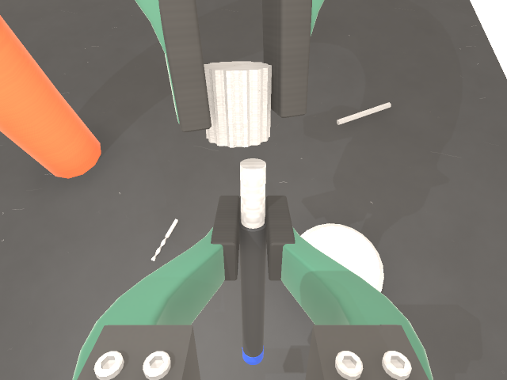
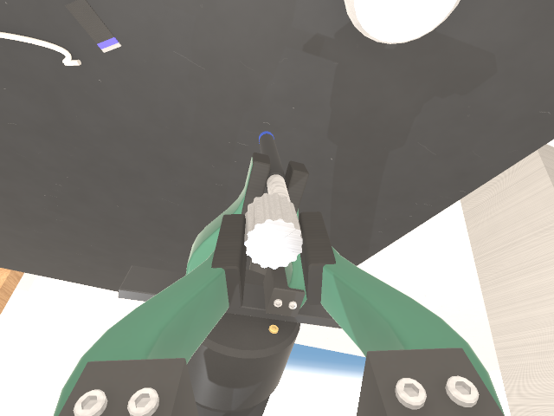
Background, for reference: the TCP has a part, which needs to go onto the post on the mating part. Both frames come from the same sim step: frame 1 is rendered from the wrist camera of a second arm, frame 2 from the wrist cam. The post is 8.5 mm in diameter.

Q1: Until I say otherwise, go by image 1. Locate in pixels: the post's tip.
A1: (252, 163)
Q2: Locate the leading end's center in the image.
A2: (238, 135)
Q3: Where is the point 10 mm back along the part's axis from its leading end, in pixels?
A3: (237, 102)
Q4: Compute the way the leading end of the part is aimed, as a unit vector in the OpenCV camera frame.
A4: [0.01, 0.87, 0.50]
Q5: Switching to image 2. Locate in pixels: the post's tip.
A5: (280, 204)
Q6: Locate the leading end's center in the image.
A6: (270, 215)
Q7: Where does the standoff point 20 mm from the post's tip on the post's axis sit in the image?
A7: (285, 229)
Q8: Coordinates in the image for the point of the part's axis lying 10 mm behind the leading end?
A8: (272, 229)
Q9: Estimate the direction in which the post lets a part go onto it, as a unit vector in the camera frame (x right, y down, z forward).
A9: [-0.08, -0.44, 0.89]
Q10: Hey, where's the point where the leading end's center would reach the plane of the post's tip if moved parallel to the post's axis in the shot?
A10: (269, 204)
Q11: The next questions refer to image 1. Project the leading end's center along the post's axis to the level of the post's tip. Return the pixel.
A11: (239, 165)
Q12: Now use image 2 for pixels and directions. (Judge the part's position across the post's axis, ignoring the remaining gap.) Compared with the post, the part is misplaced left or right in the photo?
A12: Left
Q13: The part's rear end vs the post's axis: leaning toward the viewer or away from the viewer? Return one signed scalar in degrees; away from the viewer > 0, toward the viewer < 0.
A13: 0
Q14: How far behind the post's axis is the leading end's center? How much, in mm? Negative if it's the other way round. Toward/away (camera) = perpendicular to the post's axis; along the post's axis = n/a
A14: -0.8
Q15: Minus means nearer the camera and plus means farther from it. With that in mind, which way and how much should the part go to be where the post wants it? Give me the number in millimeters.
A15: +0.8 mm
